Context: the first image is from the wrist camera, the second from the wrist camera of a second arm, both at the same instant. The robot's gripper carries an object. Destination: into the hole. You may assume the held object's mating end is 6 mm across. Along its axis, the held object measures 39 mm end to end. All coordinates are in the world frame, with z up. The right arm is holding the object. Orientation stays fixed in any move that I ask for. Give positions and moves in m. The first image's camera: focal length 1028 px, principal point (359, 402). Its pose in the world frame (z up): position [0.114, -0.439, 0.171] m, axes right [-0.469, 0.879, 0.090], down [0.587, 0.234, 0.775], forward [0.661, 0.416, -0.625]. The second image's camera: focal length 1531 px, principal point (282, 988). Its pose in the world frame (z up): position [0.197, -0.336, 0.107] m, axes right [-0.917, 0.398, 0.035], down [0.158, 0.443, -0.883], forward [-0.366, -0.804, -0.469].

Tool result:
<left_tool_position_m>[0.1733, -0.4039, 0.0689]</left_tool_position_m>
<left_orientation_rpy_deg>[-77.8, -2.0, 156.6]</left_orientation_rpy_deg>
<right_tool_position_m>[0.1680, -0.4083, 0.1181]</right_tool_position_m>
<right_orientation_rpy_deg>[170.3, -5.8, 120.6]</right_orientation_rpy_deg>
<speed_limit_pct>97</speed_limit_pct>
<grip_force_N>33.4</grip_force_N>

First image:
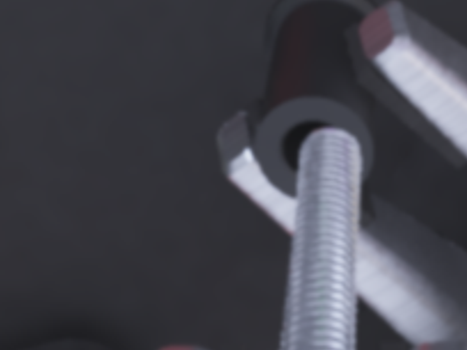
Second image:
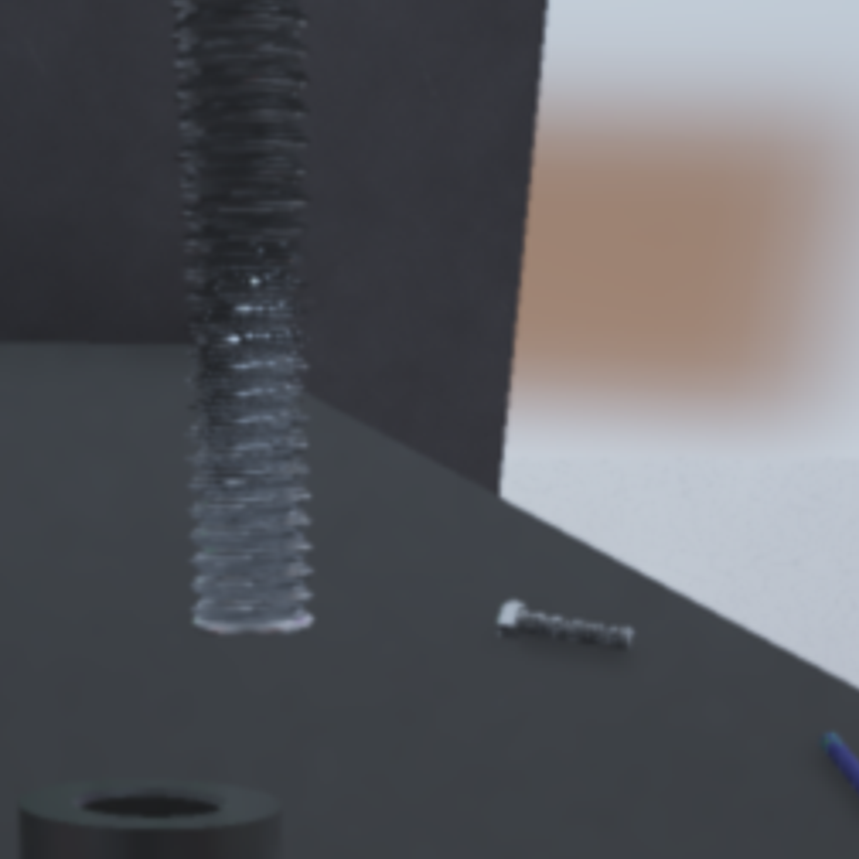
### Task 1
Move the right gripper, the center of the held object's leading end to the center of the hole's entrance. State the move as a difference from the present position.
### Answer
[0.0058, 0.0015, -0.0078]

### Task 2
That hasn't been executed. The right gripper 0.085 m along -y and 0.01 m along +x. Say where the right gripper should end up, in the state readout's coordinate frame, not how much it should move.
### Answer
[0.1780, -0.4933, 0.1181]
